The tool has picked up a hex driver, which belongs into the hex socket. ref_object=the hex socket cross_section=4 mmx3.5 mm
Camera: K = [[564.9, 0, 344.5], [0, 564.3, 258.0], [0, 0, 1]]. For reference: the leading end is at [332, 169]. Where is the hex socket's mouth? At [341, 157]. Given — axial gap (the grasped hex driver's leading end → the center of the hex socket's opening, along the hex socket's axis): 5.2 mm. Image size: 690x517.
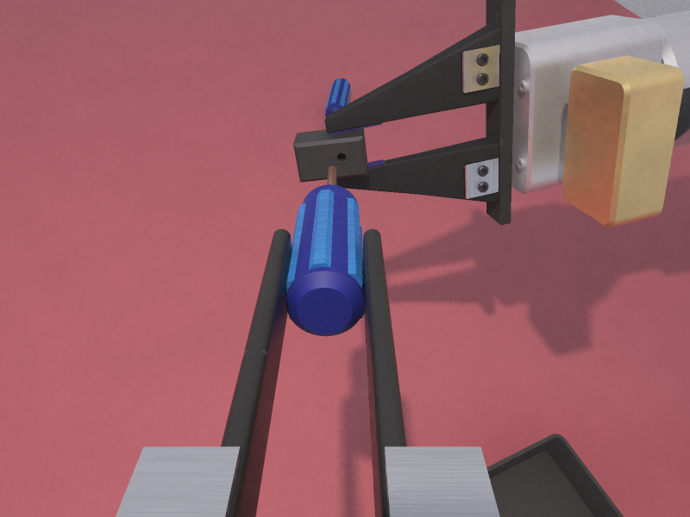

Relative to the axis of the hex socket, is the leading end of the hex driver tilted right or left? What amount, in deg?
2 deg left
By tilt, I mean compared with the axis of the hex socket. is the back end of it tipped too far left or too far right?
right
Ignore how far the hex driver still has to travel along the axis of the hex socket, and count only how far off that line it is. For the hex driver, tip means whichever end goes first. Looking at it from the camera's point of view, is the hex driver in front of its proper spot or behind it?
behind
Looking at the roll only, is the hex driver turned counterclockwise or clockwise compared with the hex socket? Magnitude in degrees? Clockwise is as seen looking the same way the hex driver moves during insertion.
Can't tell exactly from this view: somewhere between 14 deg clockwise and 14 deg counterclockwise. I'd look again from closer, or from another side.
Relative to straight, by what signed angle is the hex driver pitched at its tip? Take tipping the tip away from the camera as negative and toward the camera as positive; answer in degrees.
-2°
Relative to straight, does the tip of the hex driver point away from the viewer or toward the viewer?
away
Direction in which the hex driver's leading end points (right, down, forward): [0.00, -0.48, 0.88]
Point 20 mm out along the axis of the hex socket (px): [339, 175]
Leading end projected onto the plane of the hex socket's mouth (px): [333, 164]
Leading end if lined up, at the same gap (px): [341, 162]
